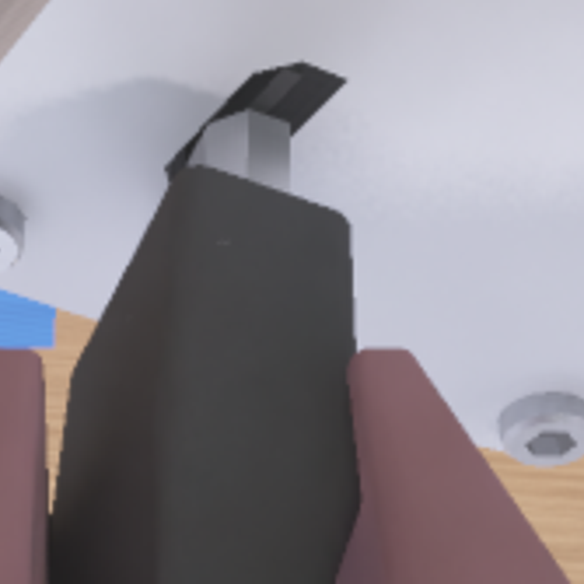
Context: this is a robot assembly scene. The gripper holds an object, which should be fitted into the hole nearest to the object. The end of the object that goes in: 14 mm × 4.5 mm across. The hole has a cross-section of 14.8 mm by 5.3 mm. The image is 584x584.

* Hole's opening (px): (243, 135)
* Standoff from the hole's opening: 1.1 mm
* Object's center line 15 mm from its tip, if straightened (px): (223, 413)
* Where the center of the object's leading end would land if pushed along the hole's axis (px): (211, 175)
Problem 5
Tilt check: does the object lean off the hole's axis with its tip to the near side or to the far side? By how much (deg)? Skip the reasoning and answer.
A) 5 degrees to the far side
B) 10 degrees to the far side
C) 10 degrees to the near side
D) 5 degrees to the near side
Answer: B
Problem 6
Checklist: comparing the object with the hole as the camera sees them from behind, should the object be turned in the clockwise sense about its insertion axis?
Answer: Yes
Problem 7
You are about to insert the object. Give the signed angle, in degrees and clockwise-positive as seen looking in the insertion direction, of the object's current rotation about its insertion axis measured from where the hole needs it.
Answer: -10°
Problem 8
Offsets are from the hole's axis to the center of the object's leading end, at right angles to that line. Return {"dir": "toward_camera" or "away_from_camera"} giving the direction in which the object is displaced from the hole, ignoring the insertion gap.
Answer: {"dir": "away_from_camera"}
